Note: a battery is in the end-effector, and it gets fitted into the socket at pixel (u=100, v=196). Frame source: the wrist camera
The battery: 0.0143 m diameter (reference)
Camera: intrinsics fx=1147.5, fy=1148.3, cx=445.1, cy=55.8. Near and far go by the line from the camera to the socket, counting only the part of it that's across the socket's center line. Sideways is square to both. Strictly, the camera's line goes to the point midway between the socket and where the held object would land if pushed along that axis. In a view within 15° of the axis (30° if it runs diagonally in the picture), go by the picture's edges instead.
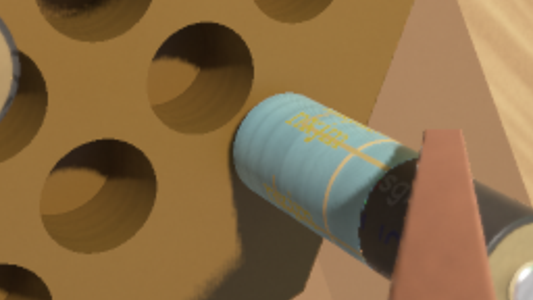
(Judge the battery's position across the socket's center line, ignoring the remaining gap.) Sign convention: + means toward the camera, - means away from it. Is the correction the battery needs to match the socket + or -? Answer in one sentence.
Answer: The correction is +.
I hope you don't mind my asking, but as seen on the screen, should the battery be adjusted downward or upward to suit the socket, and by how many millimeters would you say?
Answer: Downward, 18 mm
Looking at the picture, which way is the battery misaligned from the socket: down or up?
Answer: Up
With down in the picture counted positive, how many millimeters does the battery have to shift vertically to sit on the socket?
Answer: 18 mm
